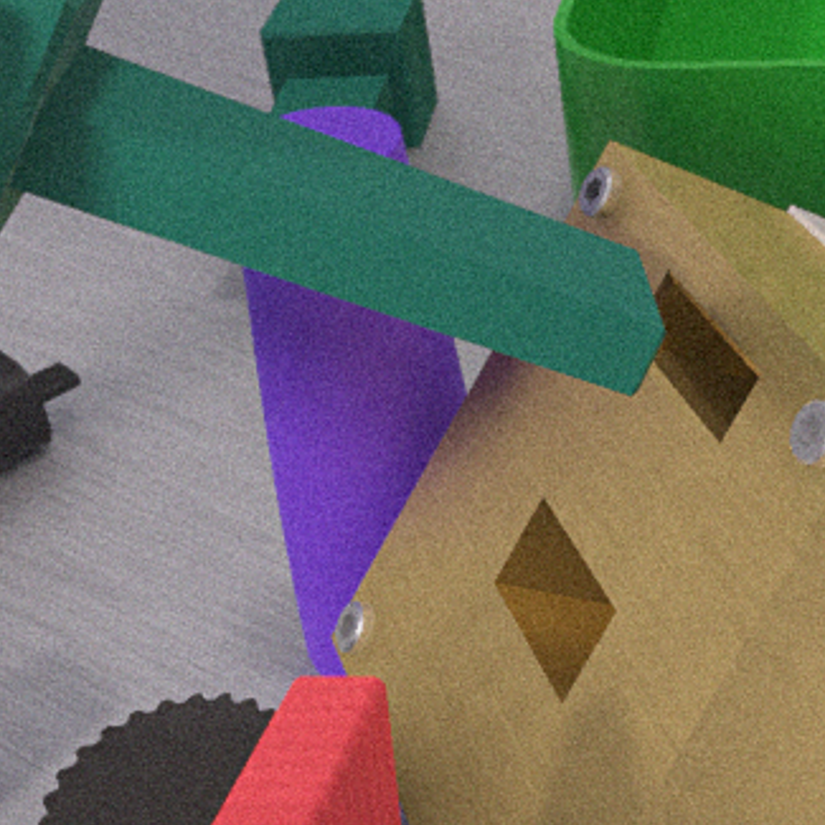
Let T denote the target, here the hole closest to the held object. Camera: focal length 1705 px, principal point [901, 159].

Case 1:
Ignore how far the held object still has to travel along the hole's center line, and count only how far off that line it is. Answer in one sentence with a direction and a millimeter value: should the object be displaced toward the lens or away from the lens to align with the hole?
It should be displaced 2.0 mm away from the lens.

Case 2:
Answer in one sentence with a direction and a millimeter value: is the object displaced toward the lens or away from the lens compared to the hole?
It is displaced 2.0 mm toward the lens.

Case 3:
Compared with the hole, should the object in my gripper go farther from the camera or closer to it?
It should go farther from the camera.

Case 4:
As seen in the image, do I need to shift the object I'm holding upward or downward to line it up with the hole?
downward

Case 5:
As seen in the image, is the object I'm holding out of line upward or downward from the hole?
upward

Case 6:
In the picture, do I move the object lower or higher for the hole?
Move it lower in the picture.

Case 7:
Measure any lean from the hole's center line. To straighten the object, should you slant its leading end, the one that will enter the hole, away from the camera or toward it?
away
